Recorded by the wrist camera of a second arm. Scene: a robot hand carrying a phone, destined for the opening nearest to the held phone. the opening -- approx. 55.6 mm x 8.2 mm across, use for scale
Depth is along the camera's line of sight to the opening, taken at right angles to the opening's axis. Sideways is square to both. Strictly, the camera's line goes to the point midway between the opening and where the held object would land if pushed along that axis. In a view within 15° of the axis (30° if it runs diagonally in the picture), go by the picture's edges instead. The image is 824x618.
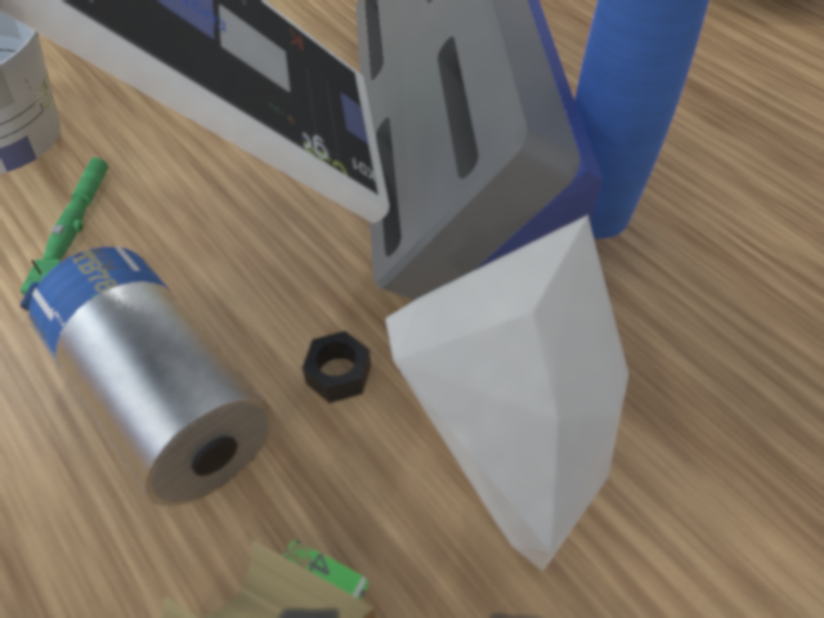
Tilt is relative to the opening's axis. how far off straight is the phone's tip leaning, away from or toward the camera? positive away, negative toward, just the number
+14.2°

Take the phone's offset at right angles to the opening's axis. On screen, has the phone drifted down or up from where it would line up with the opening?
Up

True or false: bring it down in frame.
True

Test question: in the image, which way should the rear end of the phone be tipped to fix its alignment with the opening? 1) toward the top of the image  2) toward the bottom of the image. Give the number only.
2

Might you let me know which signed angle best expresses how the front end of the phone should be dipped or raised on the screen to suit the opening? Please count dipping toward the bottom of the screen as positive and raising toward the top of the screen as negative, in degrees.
-6.6°

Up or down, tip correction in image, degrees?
Up 6.6°

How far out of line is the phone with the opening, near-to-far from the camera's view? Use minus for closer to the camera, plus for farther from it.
-2 mm

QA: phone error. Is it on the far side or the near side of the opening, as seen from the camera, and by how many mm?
Near side, 2 mm

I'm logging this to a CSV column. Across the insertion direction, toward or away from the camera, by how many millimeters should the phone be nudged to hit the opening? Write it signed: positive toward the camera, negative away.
-2
